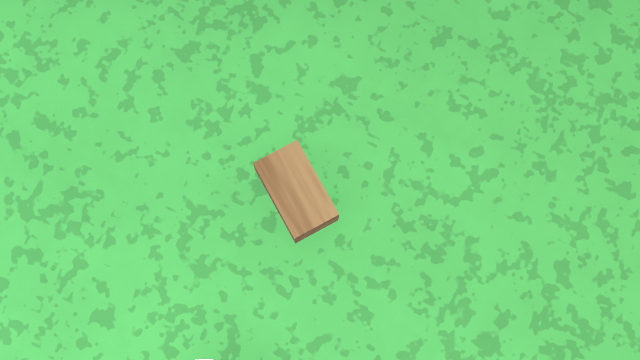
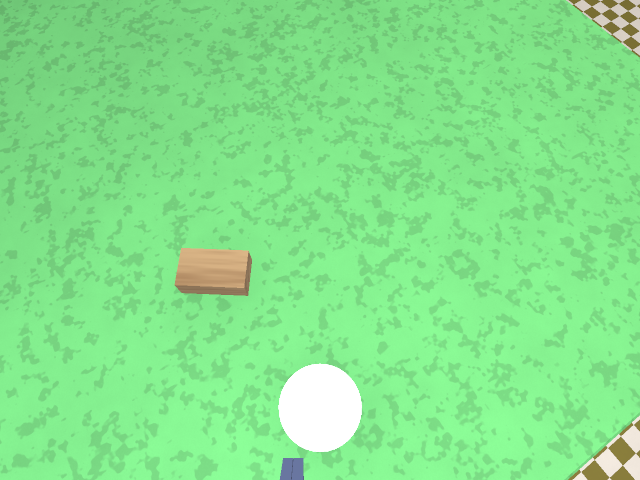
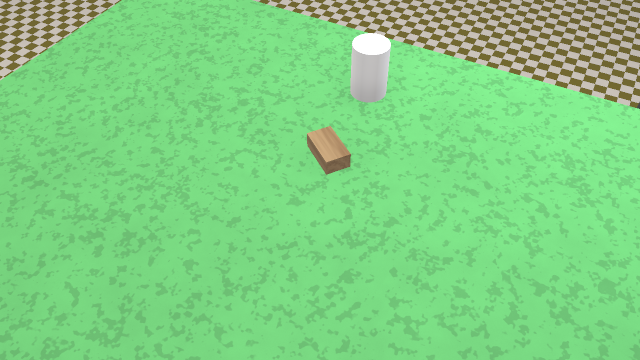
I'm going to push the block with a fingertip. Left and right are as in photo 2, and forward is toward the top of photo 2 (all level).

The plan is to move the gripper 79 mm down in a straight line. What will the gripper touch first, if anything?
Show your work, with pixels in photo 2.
Path of the gripper's tip: [294, 474] to [303, 464]
Height above the table: 170 mm to 91 mm
Nothing is in the way.
Answer: Nothing
